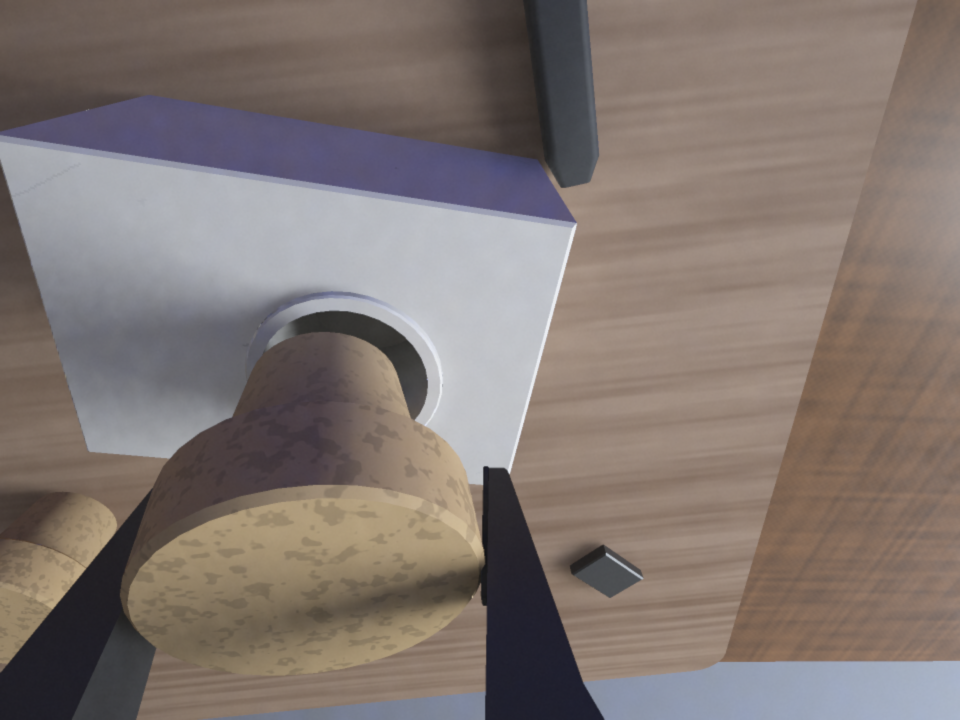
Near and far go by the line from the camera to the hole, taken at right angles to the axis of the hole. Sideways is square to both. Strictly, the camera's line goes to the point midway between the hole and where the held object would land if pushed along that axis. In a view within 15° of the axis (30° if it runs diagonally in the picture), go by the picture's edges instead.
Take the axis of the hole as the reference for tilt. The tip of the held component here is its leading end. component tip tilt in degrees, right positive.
-10
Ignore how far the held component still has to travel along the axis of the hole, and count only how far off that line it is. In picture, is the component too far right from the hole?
No
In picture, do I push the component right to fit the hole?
Yes
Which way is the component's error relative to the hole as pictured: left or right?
Left
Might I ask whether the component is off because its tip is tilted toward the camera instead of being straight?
Yes
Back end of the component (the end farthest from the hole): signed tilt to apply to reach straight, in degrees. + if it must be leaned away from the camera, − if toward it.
-3°
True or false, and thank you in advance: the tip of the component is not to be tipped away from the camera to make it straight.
False
